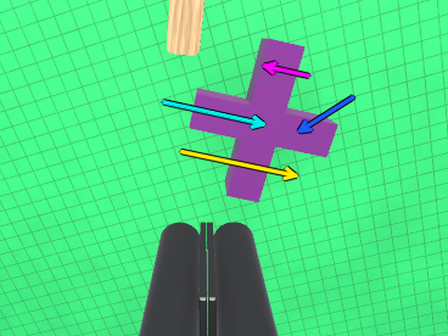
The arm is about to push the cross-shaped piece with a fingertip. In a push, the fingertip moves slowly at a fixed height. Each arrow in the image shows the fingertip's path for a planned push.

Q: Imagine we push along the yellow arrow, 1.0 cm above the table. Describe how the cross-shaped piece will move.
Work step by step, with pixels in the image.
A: The push goes from (181, 151) to (295, 175).
In the image, it goes mostly right.
The center of mass is at (260, 121).
The push's line passes below the center of mass.
Pushing right, below the center of mass, turns it counterclockwise.
Answer: It slides, and turns counterclockwise by about 55° (seen from above).
